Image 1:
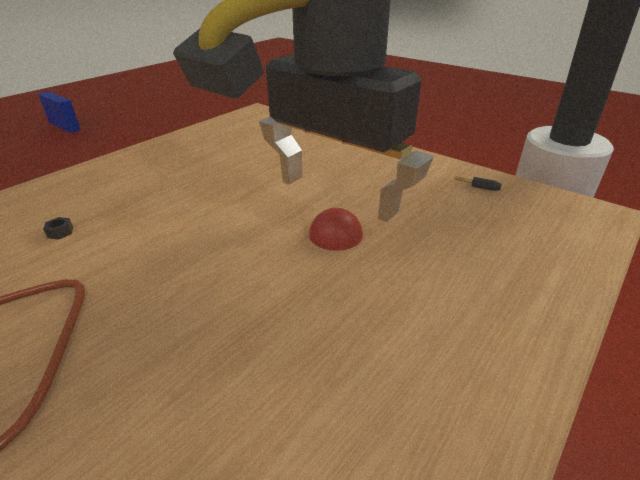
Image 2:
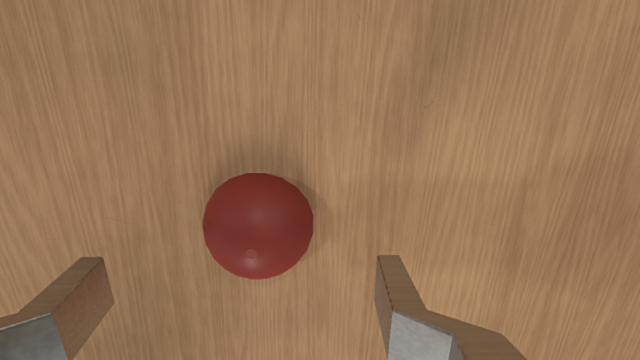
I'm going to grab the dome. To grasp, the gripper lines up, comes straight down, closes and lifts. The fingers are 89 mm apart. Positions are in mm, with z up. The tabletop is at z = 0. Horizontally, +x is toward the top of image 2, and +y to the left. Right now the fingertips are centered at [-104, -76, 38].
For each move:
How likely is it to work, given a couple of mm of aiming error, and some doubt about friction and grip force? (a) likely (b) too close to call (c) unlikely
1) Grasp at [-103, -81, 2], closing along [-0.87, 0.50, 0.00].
a
